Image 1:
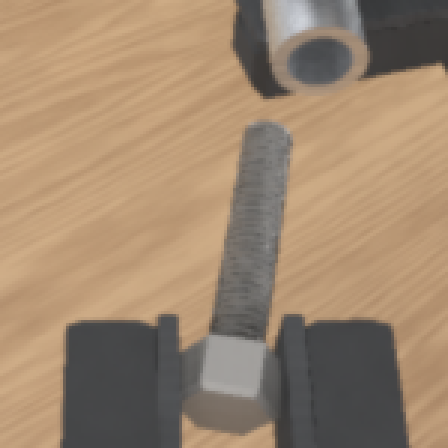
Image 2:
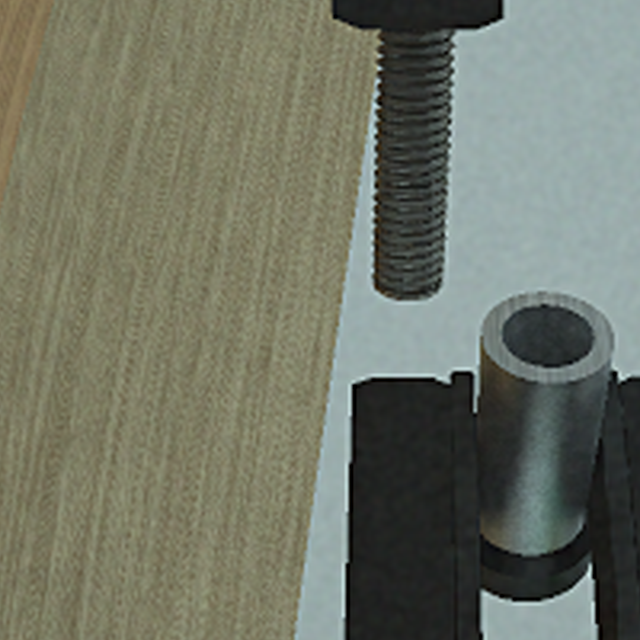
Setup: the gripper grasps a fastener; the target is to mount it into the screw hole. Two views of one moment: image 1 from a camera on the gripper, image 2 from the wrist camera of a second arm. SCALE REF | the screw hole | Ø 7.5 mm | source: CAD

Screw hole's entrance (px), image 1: (320, 62)
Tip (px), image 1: (267, 137)
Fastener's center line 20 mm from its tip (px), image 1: (246, 276)
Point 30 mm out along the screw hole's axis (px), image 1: (358, 298)
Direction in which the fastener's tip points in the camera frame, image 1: [0.22, -0.76, 0.61]
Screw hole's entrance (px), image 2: (548, 335)
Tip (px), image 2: (407, 285)
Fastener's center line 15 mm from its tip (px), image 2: (413, 112)
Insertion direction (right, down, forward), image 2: [0.00, 0.80, 0.60]
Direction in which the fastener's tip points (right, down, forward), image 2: [-0.03, 0.90, 0.43]
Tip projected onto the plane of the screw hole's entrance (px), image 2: (407, 296)
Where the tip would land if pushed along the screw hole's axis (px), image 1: (266, 129)
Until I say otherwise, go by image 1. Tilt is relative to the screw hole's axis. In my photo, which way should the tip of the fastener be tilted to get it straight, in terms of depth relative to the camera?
Toward the camera
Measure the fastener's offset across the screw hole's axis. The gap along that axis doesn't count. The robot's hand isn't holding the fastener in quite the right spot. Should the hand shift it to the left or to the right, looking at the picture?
It should shift it to the right.
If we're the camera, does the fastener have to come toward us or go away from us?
toward us
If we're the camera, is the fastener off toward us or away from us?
away from us
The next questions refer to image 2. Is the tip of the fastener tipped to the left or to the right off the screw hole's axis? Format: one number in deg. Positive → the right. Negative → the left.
-1.1
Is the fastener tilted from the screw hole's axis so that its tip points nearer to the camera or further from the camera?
Nearer
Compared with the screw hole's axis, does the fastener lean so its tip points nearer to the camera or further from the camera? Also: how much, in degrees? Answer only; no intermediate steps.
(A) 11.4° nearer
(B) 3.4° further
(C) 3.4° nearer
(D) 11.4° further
A
